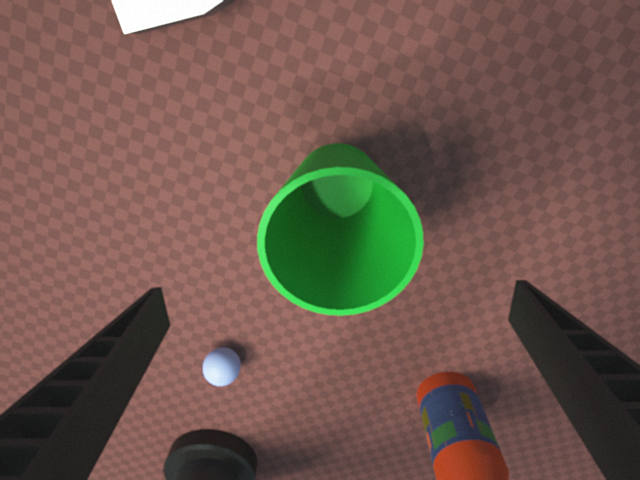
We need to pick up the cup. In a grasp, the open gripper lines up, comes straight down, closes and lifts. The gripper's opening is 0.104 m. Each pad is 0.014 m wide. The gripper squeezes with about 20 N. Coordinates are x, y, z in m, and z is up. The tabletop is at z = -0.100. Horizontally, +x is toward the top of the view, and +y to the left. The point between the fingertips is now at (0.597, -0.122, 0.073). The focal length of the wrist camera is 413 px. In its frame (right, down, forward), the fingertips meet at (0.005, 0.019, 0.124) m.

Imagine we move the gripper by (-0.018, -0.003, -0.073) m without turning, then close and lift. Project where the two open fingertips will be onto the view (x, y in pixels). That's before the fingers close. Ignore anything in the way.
(232, 248) and (449, 243)

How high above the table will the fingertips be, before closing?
0.100 m

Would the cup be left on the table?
Yes.

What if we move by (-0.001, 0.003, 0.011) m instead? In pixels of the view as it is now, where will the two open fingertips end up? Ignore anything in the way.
(143, 331) and (515, 325)

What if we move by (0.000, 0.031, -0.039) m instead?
(124, 247) and (391, 241)

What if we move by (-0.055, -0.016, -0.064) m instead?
(260, 323) and (470, 320)

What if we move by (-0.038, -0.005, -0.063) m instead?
(236, 296) and (454, 292)
